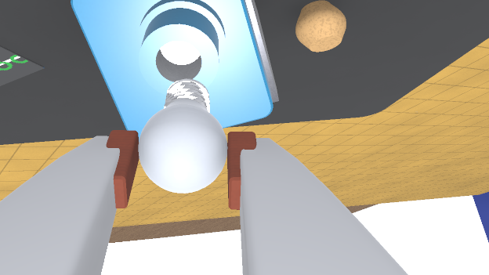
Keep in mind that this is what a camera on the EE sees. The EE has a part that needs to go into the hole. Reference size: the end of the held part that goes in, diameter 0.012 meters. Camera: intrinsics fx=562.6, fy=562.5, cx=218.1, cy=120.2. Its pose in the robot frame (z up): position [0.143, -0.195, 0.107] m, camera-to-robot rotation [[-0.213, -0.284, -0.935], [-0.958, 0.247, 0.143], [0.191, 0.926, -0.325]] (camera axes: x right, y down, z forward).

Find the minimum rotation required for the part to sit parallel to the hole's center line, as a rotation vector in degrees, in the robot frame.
[0, 0, 0]
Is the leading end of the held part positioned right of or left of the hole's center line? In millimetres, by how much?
3.6 mm right
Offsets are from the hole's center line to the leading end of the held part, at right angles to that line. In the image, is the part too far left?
No
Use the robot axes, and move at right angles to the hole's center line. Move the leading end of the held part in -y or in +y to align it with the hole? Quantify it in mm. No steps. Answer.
0.9 mm +y
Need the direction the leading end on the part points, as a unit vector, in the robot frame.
[-0.66, 0.00, -0.75]
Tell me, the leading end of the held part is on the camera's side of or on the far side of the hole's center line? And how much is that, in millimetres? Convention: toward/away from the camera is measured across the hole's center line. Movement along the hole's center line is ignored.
5.7 mm to the far side
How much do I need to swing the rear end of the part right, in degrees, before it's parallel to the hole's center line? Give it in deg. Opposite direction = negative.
0
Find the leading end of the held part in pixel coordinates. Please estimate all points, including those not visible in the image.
(188, 97)
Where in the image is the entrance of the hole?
(178, 62)
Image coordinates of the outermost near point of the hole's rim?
(181, 40)
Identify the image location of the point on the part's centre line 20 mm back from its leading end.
(184, 136)
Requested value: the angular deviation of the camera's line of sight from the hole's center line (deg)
25
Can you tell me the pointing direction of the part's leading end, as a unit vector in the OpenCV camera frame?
[0.00, -0.51, 0.86]
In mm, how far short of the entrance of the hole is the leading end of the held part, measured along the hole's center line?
9.3 mm
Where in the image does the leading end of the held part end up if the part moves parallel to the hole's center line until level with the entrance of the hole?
(189, 81)
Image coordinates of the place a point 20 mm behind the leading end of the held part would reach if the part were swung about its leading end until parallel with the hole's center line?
(184, 136)
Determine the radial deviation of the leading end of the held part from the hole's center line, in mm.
6.8
